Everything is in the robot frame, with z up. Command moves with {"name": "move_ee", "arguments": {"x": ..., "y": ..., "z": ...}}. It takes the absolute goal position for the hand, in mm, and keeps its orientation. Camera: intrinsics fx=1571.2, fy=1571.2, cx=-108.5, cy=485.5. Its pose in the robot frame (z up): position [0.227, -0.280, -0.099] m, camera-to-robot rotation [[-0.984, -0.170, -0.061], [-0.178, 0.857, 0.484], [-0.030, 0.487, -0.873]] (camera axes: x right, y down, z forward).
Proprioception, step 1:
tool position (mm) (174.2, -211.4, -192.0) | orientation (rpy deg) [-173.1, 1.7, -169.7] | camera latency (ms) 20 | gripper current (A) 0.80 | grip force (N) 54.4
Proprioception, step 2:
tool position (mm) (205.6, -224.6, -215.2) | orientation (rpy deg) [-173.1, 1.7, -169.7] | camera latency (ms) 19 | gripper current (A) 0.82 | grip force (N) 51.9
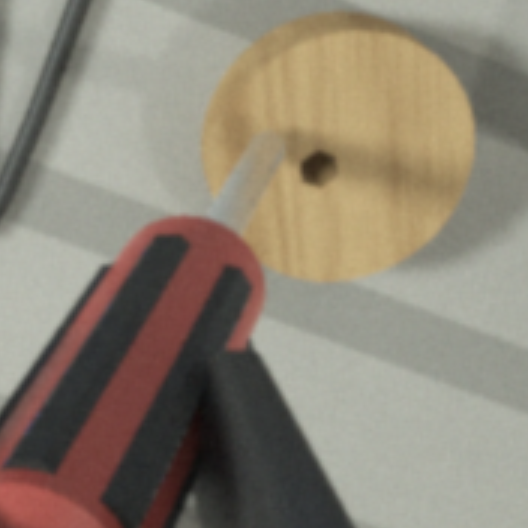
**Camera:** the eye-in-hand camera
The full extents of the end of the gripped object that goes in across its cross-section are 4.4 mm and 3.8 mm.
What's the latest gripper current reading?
0.82 A
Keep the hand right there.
{"name": "move_ee", "arguments": {"x": 205.6, "y": -224.6, "z": -215.2}}
